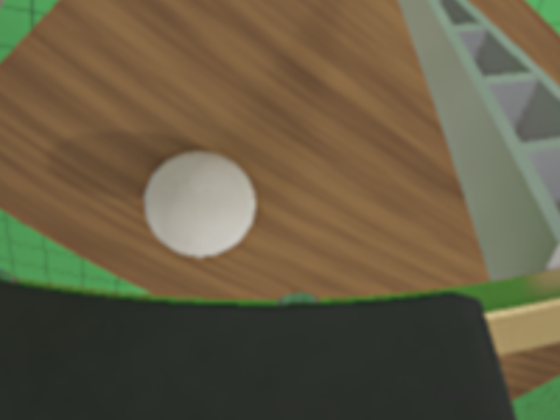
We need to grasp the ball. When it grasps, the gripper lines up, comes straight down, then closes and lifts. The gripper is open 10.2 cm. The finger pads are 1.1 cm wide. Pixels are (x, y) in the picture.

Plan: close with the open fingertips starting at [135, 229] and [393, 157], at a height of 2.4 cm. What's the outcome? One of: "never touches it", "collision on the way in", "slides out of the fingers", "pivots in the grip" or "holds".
holds
